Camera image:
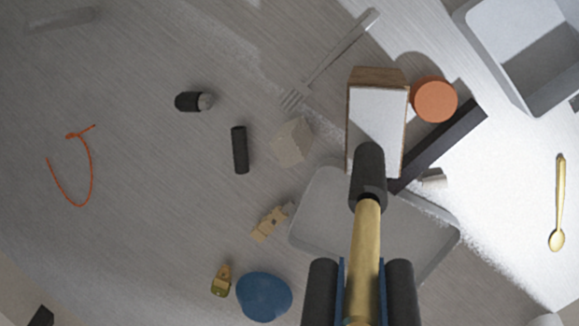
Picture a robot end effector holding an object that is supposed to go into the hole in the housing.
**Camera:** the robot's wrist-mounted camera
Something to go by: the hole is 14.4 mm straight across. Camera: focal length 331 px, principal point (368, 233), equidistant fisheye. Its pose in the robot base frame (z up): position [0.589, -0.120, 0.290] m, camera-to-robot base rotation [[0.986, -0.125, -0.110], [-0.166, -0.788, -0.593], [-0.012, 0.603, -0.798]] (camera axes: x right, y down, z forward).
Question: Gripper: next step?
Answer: It's lined up and straight, so slide it straight in.
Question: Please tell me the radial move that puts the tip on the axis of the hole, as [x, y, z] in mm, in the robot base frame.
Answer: [0.0, 0.0, 0.0]
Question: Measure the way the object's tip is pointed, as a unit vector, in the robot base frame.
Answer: [0.02, -0.04, -1.00]
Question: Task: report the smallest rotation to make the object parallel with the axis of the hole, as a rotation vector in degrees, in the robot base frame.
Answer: [2, 1, 0]
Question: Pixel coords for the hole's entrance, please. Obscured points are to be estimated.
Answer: (367, 202)
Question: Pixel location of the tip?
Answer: (367, 208)
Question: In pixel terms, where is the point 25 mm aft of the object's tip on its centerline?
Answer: (366, 232)
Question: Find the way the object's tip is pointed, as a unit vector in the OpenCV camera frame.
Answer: [0.03, -0.57, 0.82]
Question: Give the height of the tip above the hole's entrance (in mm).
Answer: 6
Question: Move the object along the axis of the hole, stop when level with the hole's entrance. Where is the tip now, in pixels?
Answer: (368, 202)
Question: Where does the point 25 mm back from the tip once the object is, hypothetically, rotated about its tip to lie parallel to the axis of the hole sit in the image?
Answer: (367, 234)
